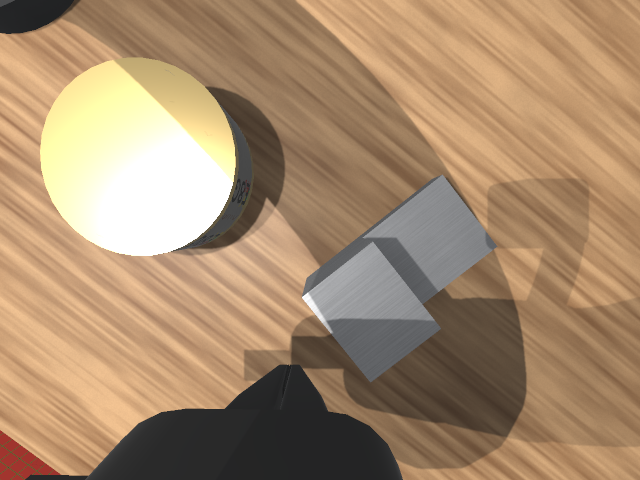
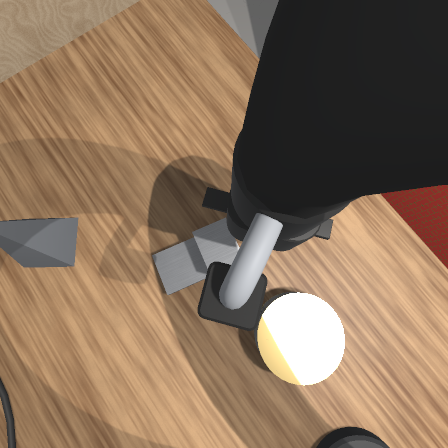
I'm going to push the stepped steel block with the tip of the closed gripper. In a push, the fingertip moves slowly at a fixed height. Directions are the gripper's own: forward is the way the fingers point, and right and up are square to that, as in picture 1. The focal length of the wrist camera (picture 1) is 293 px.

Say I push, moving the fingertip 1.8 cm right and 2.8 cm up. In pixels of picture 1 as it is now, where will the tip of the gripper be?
(331, 310)

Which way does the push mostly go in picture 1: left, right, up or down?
up

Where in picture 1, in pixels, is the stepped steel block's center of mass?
(383, 281)

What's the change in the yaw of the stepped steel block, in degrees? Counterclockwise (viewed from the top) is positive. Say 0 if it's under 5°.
-8
